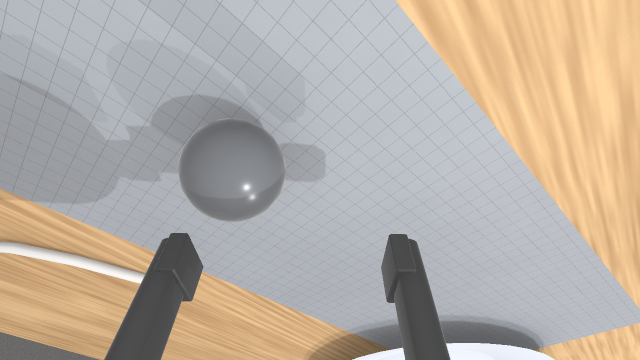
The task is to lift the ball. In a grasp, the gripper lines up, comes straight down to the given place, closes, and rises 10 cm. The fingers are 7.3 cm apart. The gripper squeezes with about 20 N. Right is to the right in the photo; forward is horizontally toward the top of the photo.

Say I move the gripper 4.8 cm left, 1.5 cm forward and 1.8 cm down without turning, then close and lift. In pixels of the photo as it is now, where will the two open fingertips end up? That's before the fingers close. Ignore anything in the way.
(79, 191) and (261, 192)

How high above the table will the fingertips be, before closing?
3.2 cm

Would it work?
No.

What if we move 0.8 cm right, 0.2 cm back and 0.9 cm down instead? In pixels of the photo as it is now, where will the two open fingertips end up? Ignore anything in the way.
(224, 234) and (400, 235)

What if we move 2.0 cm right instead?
(249, 250) and (437, 251)

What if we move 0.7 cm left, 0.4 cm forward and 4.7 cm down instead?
(208, 165) and (356, 166)

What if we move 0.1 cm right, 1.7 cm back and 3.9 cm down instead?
(230, 206) and (370, 207)

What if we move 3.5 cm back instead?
(217, 294) and (373, 295)

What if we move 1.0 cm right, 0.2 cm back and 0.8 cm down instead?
(228, 238) and (404, 238)

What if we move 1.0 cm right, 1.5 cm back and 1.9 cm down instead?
(239, 234) and (395, 235)

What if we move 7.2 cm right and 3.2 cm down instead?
(371, 193) and (528, 194)
